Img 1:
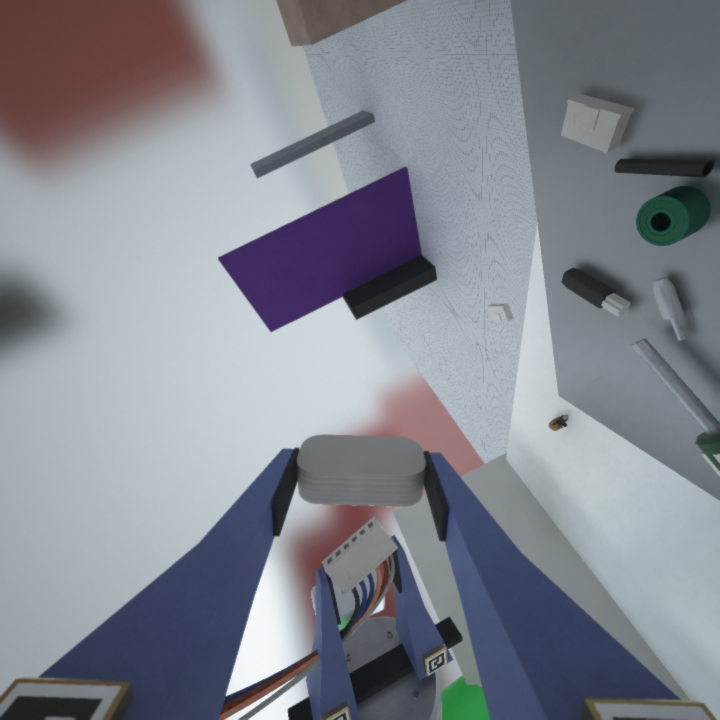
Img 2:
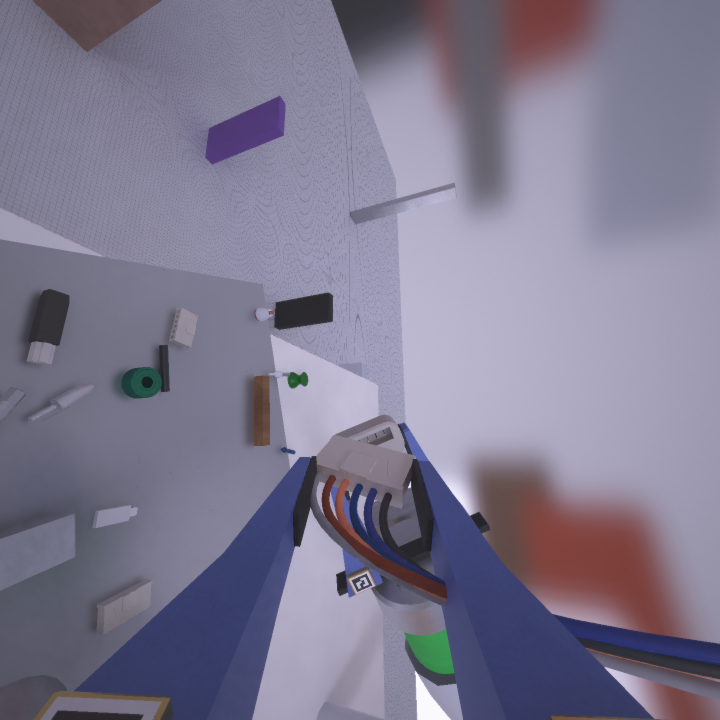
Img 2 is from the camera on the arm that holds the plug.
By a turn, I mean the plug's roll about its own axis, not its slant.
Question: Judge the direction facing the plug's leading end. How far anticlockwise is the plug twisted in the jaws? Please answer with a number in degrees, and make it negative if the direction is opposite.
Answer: -2.2
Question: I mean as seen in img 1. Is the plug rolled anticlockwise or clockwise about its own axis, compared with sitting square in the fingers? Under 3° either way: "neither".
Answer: neither
